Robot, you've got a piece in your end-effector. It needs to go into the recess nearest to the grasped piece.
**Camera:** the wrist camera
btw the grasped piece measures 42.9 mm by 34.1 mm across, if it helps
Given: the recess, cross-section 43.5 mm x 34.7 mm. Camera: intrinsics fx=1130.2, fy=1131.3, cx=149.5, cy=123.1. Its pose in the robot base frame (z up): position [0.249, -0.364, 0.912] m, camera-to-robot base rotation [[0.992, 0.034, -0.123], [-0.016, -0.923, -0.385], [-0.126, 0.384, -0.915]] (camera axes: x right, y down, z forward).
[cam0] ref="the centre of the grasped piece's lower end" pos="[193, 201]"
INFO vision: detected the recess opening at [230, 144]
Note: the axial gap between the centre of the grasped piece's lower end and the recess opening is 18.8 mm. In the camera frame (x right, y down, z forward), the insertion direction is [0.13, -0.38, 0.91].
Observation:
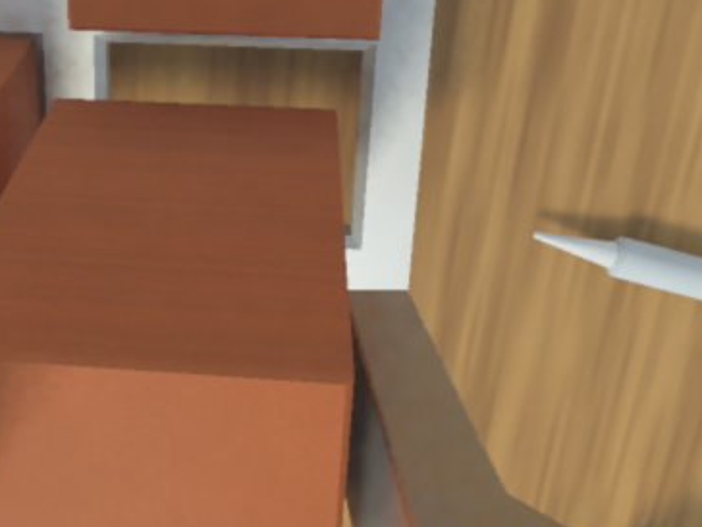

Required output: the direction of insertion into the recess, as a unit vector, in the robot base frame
[0.00, 0.00, -1.00]
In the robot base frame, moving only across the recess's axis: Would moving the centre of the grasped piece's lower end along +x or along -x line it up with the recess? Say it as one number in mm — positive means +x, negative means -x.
4.7
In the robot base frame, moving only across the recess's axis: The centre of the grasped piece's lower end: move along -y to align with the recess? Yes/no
No
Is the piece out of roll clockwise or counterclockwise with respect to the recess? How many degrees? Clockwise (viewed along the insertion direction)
0 degrees
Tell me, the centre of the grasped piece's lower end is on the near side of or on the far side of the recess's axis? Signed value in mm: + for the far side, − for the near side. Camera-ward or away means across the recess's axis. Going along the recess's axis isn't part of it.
2.5
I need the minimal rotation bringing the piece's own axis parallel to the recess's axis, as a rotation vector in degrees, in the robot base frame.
[0, 0, 0]
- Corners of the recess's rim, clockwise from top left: [103, 45], [365, 54], [351, 240], [108, 227]
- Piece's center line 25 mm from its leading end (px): [177, 282]
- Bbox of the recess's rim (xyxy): [103, 45, 365, 240]
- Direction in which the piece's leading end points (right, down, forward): [0.13, -0.38, 0.91]
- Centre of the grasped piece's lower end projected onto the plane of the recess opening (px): [203, 153]
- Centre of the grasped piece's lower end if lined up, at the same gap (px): [223, 192]
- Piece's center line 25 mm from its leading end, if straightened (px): [177, 282]
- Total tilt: 0 degrees
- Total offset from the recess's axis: 5.0 mm
